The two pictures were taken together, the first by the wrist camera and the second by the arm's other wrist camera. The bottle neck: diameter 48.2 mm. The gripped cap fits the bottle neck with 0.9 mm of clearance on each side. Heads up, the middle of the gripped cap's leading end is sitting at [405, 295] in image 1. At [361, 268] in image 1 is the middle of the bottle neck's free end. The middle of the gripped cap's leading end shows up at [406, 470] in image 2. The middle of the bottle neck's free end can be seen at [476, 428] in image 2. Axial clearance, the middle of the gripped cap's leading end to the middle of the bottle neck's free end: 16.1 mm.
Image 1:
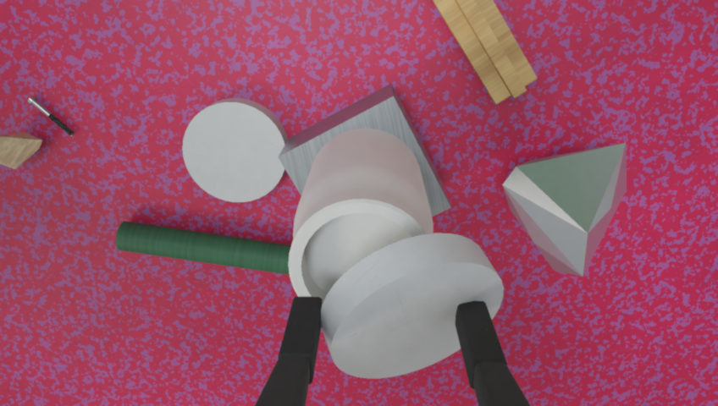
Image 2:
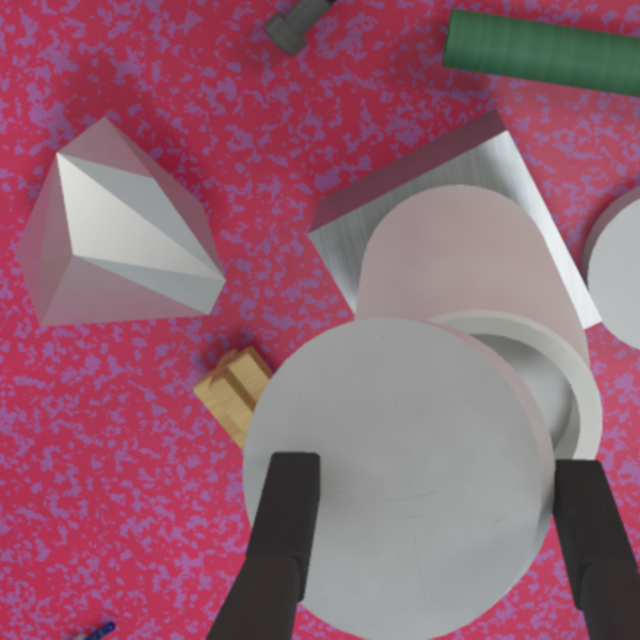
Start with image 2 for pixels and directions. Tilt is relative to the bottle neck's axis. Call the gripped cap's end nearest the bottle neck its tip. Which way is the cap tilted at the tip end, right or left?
Right
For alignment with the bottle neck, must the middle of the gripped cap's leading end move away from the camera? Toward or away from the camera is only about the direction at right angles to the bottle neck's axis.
yes
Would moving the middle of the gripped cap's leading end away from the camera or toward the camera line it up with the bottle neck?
away
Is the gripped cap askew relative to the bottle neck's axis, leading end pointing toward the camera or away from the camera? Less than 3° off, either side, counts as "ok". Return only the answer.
away
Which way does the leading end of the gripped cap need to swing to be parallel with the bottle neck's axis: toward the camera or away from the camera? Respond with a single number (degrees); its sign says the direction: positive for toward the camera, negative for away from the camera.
25
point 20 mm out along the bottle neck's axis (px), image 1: [360, 300]
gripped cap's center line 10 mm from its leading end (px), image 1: [418, 322]
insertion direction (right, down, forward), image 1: [0.03, -0.36, 0.93]
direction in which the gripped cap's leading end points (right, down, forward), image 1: [-0.32, -0.67, 0.67]
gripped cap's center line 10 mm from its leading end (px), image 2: [385, 476]
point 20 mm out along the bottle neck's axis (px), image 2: [484, 484]
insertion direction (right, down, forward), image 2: [0.03, -0.34, 0.94]
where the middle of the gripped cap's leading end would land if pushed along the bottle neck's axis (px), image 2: [406, 426]
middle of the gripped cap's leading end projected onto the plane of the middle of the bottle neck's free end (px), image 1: [402, 270]
